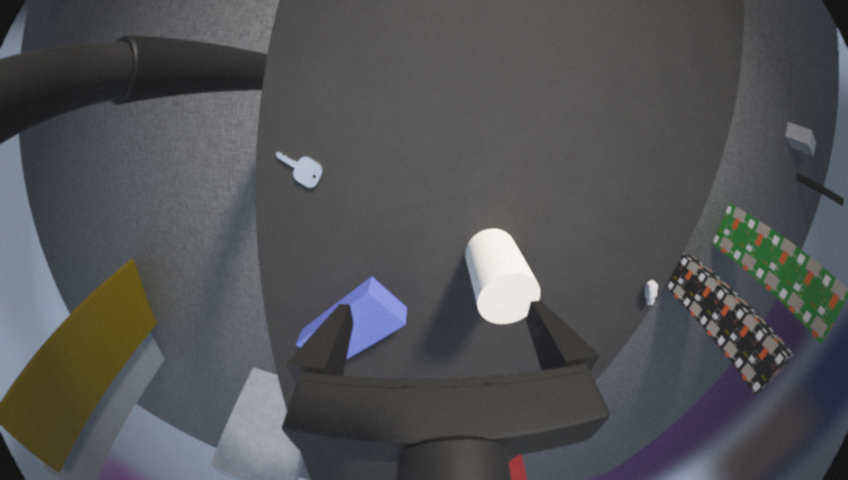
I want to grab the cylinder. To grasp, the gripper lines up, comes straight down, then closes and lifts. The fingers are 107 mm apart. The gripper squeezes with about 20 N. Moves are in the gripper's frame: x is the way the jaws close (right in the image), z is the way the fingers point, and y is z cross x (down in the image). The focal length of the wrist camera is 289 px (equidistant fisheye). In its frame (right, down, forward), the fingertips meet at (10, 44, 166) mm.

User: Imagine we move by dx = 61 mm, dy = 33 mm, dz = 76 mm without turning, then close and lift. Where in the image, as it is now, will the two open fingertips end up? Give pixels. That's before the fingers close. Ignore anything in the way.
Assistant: (444, 284) and (557, 280)

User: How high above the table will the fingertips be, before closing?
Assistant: 54 mm

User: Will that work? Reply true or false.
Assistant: true

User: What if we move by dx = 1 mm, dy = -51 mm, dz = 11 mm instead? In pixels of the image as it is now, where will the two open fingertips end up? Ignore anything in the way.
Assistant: (345, 228) and (539, 226)

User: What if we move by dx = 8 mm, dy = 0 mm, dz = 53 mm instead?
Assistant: (377, 266) and (517, 264)

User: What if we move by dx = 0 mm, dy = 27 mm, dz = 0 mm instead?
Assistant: (358, 343) and (519, 340)

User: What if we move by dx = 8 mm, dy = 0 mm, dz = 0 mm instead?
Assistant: (365, 314) and (540, 309)

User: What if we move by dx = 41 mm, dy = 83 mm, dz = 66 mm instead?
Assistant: (422, 332) and (531, 327)

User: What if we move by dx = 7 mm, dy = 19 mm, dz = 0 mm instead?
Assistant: (366, 335) and (531, 330)

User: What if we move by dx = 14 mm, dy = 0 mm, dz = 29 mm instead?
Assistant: (381, 285) and (535, 282)

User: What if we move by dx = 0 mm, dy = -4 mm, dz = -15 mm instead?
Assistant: (345, 325) and (536, 321)
